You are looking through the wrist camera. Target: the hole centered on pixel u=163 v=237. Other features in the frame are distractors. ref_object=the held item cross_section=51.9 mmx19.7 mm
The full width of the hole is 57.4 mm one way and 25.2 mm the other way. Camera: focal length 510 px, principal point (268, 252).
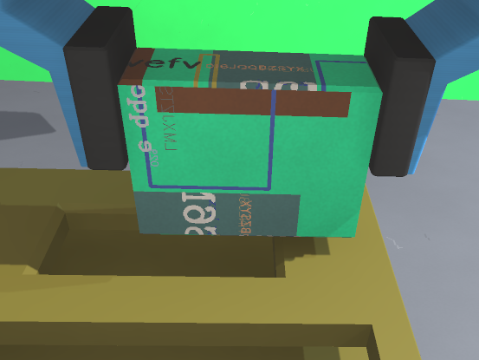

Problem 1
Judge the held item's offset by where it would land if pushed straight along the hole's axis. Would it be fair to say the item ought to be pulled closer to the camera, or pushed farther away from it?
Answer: pulled
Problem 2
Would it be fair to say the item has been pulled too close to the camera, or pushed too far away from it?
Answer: pushed
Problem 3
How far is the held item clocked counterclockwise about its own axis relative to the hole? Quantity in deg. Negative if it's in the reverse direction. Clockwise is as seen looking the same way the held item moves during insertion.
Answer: 0
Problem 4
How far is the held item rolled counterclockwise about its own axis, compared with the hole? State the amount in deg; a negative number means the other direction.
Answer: 0
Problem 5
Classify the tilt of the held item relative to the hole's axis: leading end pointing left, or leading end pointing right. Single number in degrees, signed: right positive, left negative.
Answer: 0
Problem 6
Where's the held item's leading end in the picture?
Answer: (248, 214)
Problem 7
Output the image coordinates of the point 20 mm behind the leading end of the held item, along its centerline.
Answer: (249, 144)
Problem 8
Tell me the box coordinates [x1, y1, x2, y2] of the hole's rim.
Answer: [33, 206, 277, 271]
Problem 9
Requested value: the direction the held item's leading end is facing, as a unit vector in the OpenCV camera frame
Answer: [-0.04, 0.76, 0.64]
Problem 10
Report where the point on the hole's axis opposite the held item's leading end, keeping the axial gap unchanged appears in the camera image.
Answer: (161, 220)
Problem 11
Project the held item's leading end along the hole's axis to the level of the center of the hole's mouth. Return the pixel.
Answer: (248, 230)
